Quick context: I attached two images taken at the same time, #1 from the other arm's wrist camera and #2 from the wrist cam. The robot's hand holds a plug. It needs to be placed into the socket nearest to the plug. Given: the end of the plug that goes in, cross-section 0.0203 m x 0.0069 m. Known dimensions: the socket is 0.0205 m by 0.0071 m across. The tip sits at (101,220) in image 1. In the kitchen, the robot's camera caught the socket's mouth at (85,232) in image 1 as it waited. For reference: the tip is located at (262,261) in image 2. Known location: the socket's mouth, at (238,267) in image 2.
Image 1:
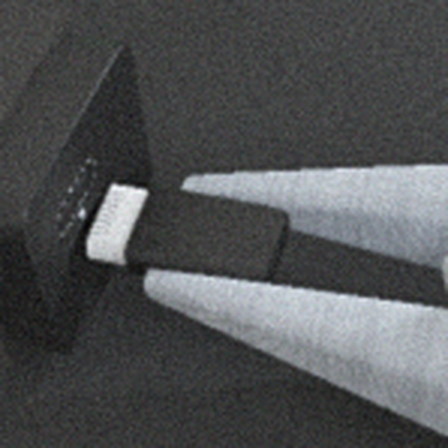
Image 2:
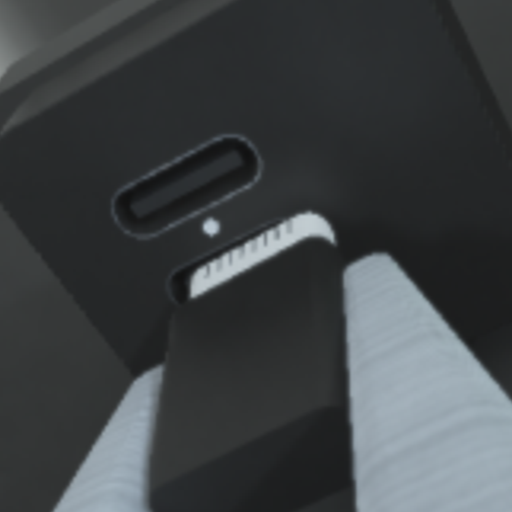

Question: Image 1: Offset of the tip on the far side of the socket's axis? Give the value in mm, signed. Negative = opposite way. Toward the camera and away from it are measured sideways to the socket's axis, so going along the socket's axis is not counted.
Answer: 2.0
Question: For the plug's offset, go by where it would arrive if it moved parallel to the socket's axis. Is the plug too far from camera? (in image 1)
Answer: Yes
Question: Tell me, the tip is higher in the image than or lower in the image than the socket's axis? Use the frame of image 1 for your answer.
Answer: higher
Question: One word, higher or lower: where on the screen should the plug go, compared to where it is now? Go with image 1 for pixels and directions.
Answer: lower
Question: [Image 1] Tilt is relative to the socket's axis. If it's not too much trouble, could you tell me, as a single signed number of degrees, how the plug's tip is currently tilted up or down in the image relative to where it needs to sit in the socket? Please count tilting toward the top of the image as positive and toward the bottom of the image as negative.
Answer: -2°
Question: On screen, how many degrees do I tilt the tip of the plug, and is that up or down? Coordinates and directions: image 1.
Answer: 2°, up
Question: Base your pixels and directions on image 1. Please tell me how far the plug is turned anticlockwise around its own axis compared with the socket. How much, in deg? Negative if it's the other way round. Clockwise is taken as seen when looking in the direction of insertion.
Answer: 1
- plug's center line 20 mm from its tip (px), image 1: (180,235)
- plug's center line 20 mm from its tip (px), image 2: (262,343)
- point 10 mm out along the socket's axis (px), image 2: (233,306)
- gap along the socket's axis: 2.6 mm
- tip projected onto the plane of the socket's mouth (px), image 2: (262,252)
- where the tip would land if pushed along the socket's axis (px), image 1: (91,218)
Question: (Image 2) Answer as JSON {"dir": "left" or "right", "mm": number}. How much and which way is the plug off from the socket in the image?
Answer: {"dir": "right", "mm": 3.1}
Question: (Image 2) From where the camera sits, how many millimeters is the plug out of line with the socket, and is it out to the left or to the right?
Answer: 3.1 mm, to the right
